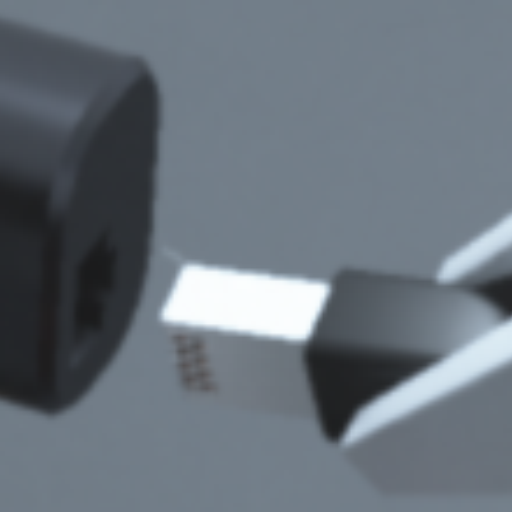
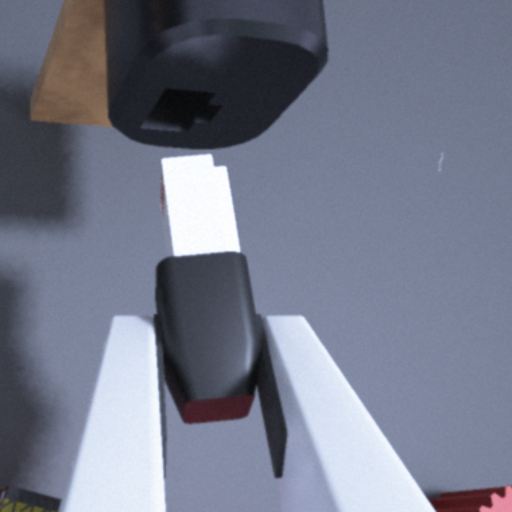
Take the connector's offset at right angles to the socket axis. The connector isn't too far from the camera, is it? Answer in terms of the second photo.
Yes, it is.
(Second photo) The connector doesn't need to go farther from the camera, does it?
No, it doesn't.
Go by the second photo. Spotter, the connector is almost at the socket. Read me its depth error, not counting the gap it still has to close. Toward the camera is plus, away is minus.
-2 mm
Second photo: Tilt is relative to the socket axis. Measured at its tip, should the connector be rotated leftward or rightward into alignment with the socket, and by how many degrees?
Rightward, 4.1°
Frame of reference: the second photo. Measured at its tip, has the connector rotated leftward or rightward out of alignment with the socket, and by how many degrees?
Leftward, 4.1°
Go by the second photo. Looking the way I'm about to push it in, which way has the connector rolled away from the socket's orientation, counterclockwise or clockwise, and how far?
Counterclockwise, 15.3°.
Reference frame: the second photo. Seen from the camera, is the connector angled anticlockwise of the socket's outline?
Yes
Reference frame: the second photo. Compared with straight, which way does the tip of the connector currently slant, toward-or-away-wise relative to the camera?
Away from the camera
